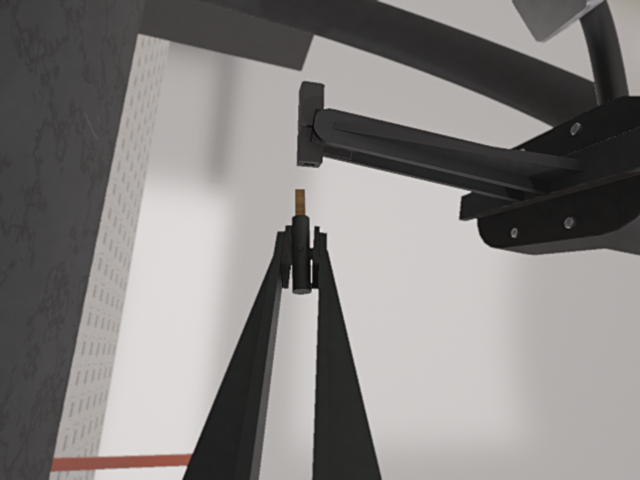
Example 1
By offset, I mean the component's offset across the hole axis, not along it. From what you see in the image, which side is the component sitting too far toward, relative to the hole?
The left
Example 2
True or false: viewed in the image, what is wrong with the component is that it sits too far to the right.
False
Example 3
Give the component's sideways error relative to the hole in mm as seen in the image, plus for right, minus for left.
-3.5 mm
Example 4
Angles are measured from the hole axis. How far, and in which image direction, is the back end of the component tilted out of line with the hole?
3° to the right
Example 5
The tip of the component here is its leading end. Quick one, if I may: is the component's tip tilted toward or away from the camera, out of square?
Away
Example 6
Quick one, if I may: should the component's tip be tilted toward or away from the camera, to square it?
Toward
